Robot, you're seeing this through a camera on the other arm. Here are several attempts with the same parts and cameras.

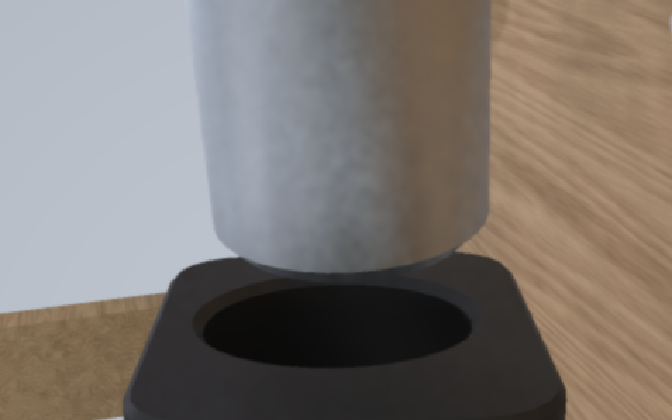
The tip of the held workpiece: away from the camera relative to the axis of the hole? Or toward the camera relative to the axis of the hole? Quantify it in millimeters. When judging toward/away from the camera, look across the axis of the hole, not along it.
3.4 mm toward
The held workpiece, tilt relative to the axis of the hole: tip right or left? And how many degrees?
2 deg right
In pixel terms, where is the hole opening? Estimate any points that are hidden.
(337, 315)
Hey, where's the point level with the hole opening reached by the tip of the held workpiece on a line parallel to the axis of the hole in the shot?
(353, 325)
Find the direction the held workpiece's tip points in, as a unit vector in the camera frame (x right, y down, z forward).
[0.06, 0.83, 0.55]

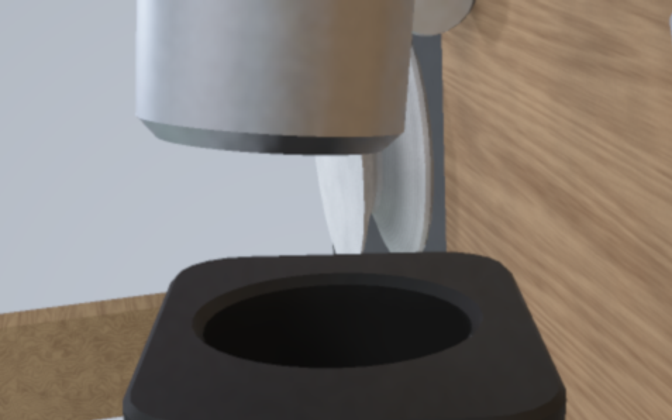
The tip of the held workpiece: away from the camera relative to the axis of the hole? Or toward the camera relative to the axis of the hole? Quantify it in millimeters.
3.6 mm away
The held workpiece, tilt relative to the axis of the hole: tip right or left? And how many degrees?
5 deg left
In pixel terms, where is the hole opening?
(337, 315)
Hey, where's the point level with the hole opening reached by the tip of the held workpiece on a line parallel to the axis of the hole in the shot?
(278, 306)
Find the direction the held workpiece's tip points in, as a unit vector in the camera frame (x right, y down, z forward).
[-0.06, 0.95, 0.32]

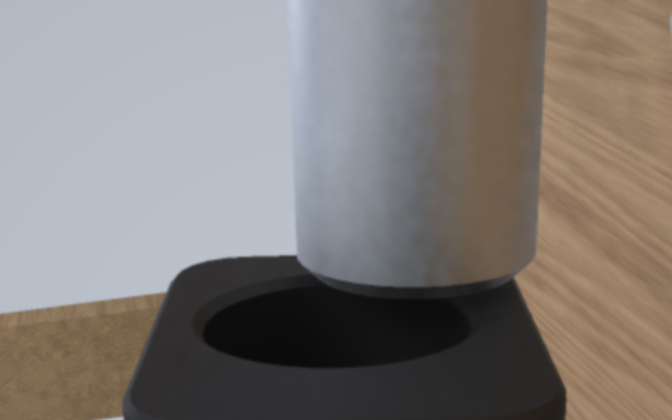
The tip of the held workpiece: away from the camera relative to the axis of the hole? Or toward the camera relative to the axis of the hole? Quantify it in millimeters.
13.3 mm away
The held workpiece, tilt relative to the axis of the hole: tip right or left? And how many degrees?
0 deg
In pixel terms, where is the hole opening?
(337, 315)
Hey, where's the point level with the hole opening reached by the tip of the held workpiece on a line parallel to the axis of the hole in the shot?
(415, 277)
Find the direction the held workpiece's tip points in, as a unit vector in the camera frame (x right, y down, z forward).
[0.03, 0.91, 0.41]

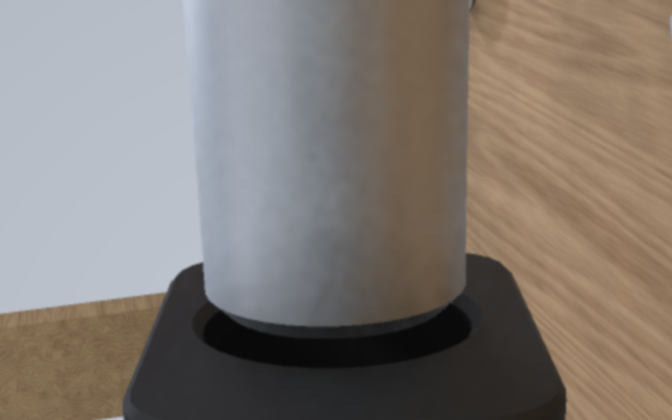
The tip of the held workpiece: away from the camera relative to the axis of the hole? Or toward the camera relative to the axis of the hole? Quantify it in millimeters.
0.6 mm away
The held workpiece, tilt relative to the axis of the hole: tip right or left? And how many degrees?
0 deg
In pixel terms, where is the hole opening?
(337, 315)
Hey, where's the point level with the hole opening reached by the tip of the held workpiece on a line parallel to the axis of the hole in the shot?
(336, 313)
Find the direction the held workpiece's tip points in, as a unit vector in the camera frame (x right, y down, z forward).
[0.03, 0.91, 0.41]

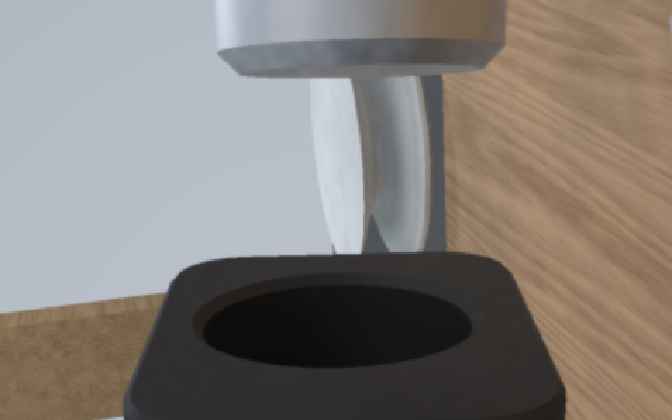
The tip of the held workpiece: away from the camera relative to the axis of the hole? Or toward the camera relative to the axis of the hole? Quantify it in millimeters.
2.7 mm toward
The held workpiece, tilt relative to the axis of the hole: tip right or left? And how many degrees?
0 deg
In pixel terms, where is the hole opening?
(337, 315)
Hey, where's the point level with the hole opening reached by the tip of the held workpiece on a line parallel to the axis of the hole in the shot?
(364, 323)
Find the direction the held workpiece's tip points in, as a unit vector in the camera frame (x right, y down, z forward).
[0.02, 0.97, 0.23]
